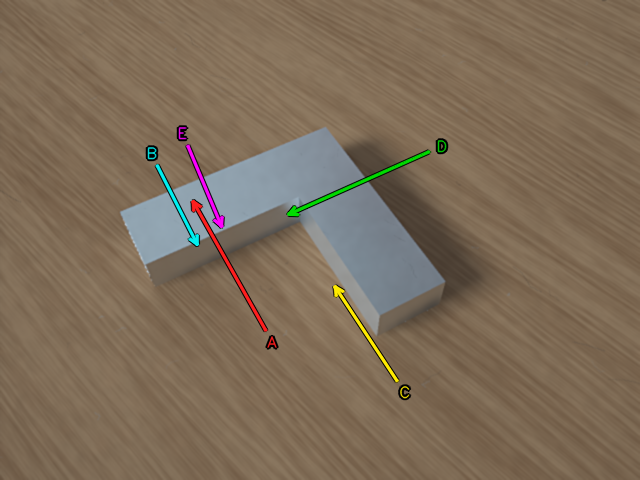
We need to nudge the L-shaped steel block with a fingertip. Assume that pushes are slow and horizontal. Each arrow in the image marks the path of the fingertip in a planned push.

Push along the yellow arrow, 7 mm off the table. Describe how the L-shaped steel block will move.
It slides along with almost no turn.
